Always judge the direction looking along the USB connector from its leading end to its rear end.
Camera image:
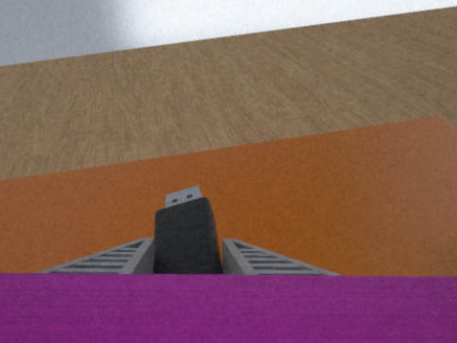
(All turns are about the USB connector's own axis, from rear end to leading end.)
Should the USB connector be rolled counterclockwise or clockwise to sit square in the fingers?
Counterclockwise
